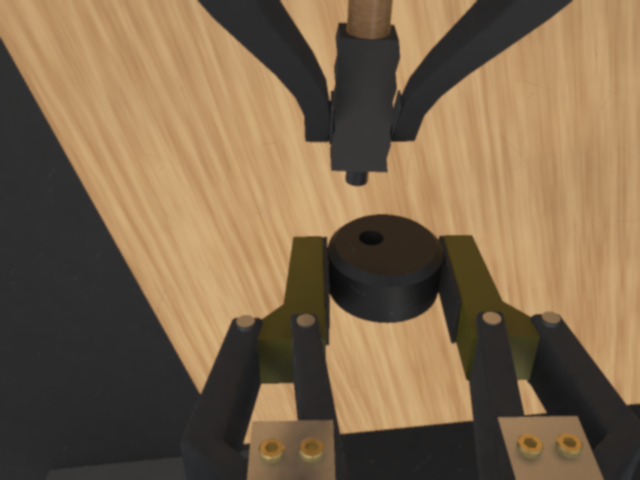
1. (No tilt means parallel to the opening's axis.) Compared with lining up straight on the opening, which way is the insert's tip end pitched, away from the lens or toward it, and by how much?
Toward the lens, 2°
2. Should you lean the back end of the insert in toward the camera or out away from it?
toward
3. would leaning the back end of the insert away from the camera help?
no
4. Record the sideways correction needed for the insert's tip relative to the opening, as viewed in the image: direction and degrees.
Right, 2°
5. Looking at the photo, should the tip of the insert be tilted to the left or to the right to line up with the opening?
To the right.
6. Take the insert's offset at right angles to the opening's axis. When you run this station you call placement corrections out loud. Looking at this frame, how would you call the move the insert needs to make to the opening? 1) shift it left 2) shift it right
2
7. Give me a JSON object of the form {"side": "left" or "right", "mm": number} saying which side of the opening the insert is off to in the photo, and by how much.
{"side": "left", "mm": 4.9}
